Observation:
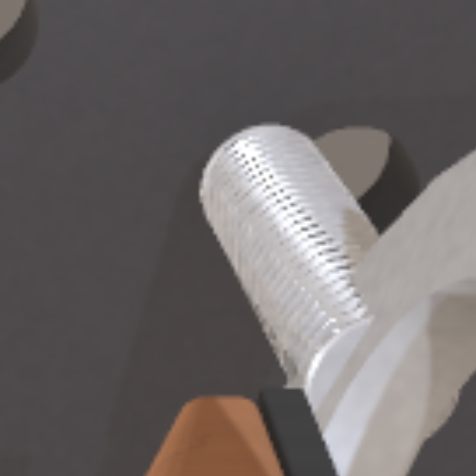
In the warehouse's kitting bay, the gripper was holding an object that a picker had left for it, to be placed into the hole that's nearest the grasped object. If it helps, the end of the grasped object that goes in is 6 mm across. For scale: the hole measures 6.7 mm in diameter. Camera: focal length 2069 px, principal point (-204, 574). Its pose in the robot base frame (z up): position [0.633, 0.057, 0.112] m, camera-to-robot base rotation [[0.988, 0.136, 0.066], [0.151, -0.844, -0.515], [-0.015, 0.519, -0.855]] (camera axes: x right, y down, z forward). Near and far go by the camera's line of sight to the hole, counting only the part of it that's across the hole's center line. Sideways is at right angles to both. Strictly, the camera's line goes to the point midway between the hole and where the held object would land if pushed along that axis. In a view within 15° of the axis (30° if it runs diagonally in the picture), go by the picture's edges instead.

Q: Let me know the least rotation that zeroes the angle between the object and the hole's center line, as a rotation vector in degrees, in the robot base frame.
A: [2, 0, 0]
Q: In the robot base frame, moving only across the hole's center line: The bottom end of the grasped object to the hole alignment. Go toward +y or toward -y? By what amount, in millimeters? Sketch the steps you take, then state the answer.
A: Move to the right ≈ 3.2 mm, along [0.75, 0.66, 0.00]
Move away from the viewer ≈ 4.0 mm, along [0.66, -0.75, 0.00]
y: 3.2 × 0.66 + 4.0 × -0.75 = -0.9 mm
Final answer: -y, 0.9 mm
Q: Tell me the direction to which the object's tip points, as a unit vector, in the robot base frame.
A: [0.00, -0.04, -1.00]
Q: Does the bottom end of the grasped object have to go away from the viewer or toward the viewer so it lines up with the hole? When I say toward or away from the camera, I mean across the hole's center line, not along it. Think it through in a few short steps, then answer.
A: Tip at (263, 183), hole at (348, 194)
Gap along the axis ≈ 3.0 mm
Pushed straight in, it lands at (252, 161)
Its miss has a component of 76.3 px toward the viewer
Scale that way ≈ 19.07 px/mm
Offset = 76.3 / 19.07 = 4.0 mm
Final answer: away
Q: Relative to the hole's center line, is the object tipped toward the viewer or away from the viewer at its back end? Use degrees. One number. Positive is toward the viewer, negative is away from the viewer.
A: 2
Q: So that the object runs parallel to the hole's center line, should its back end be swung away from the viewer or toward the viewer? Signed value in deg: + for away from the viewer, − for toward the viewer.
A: 2
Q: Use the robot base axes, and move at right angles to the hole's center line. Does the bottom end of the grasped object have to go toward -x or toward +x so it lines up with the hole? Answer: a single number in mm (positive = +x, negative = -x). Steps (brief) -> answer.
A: Move to the right ≈ 3.2 mm, along [0.75, 0.66, 0.00]
Move away from the viewer ≈ 4.0 mm, along [0.66, -0.75, 0.00]
x: 3.2 × 0.75 + 4.0 × 0.66 = 5.0 mm
Final answer: 5.0
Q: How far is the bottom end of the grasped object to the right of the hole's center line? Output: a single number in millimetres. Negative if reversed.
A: -3.2
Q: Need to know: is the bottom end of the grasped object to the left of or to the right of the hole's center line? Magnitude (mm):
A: left, 3.2 mm
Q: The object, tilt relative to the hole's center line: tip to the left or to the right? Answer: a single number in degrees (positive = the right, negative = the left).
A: -2
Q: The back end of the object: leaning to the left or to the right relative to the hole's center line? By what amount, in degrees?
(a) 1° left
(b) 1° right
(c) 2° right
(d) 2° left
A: c
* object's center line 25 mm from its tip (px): (395, 406)
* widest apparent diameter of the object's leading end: 129 px
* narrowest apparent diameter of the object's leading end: 115 px
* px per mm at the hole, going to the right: 21.8
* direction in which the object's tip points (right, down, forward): [0.01, -0.49, 0.87]
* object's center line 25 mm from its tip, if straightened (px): (385, 430)
